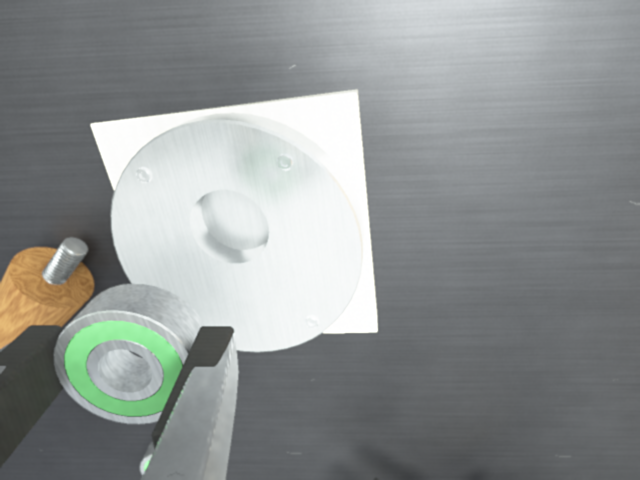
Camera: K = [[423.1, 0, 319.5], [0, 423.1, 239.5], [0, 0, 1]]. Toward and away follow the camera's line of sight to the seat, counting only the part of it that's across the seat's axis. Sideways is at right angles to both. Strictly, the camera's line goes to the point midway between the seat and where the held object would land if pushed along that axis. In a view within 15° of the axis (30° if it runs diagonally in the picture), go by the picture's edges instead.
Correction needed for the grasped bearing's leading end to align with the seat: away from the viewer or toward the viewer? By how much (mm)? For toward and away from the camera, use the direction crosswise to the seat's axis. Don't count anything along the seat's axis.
0.6 mm away
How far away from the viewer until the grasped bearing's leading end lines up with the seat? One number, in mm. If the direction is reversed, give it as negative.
0.6
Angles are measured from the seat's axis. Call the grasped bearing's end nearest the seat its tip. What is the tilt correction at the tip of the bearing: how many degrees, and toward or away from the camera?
8° toward the camera
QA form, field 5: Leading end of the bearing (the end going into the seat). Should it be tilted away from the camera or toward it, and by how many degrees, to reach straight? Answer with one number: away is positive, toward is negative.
-8°
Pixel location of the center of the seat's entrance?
[229, 228]
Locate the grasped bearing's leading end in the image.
[145, 339]
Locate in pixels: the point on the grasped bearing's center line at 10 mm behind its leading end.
[128, 365]
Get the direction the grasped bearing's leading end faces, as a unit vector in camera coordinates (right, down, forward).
[0.00, -0.38, 0.92]
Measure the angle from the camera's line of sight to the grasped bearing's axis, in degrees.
41
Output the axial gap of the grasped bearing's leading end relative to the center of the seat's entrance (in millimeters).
66.9
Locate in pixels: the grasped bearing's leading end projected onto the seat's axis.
[143, 340]
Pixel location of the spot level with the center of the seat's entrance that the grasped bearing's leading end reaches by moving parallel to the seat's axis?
[230, 227]
